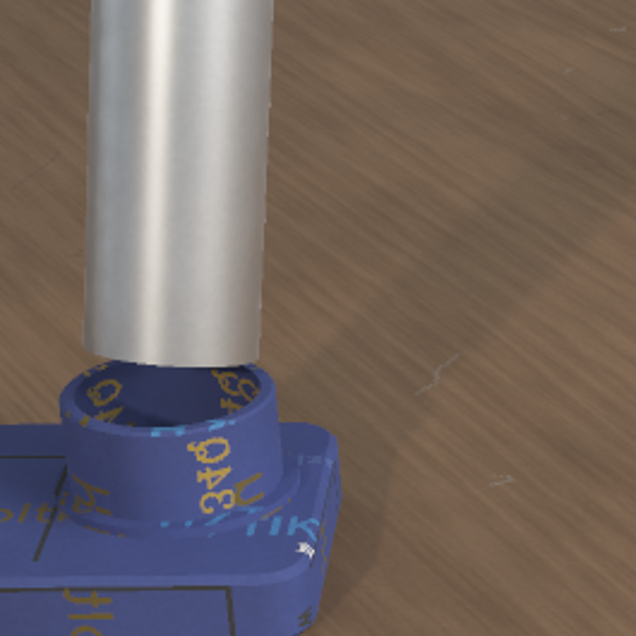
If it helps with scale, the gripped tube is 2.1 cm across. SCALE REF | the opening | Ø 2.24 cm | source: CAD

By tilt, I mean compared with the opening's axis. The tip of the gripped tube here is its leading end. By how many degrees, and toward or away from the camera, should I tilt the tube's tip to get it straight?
12 degrees, away from the camera.

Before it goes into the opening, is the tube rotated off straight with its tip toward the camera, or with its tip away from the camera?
It's rotated with its tip toward the camera.

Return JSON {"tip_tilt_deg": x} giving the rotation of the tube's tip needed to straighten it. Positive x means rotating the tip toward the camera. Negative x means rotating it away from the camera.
{"tip_tilt_deg": -12}

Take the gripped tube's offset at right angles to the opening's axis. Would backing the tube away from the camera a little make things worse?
Yes

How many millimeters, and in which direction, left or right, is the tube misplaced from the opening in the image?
1.0 mm, right

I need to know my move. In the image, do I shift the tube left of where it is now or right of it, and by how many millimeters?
Left of it, 1.0 mm

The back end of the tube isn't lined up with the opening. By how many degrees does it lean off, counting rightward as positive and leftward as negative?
+8°

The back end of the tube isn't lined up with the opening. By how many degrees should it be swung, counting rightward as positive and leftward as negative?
-8°

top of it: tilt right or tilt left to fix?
left
